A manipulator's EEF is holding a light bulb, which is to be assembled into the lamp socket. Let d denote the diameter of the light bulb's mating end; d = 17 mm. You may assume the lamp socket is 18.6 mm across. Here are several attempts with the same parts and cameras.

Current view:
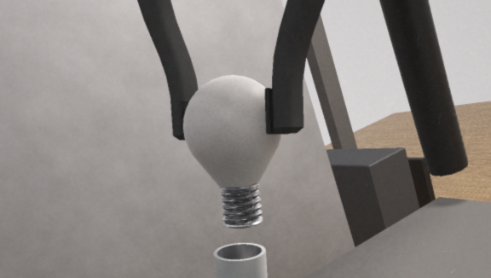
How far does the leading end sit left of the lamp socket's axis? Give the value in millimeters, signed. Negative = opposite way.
-2
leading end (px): (243, 223)

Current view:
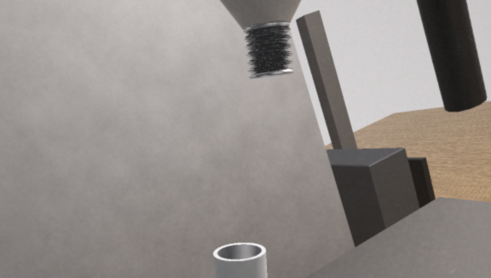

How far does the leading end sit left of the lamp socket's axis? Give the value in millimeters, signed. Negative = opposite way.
-16
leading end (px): (271, 76)

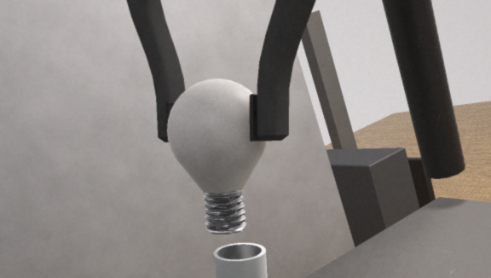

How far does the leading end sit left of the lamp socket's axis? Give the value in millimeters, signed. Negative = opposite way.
5
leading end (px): (226, 228)

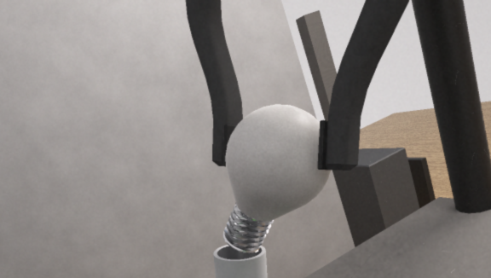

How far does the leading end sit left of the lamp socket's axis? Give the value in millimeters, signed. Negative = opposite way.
-1
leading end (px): (241, 241)

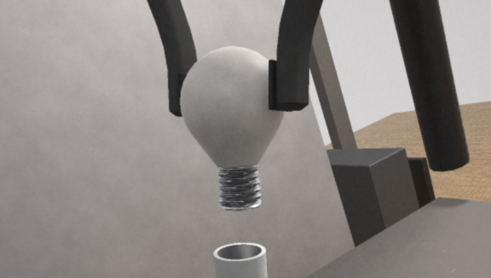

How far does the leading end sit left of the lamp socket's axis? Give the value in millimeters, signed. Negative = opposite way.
-2
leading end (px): (240, 206)

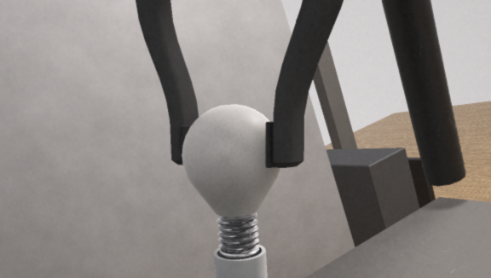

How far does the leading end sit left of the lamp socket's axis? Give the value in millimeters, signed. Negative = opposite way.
0
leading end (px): (239, 251)

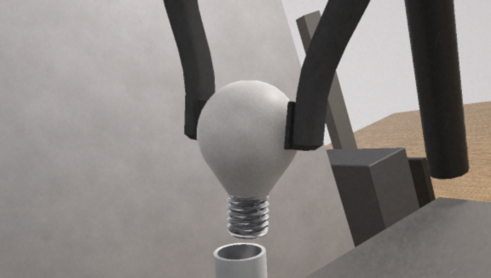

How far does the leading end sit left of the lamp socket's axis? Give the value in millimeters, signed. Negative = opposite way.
-4
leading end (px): (247, 232)

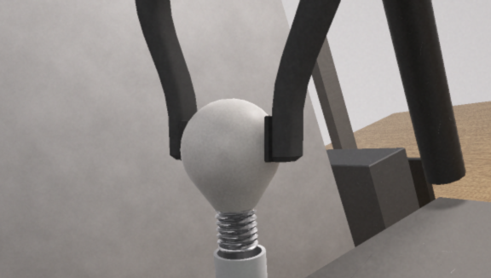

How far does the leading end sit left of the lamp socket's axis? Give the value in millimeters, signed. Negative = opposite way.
0
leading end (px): (238, 246)
